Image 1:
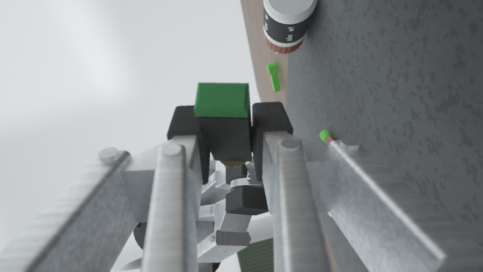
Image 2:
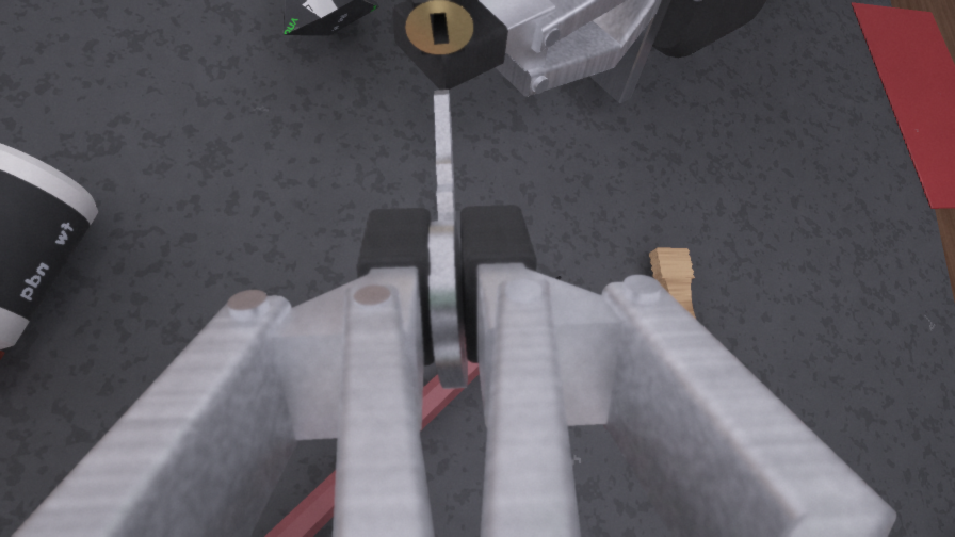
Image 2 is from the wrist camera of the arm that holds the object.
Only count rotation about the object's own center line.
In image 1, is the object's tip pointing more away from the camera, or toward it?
Toward
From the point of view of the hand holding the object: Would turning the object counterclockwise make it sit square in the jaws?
No
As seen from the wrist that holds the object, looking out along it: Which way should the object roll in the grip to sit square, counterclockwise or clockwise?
Clockwise
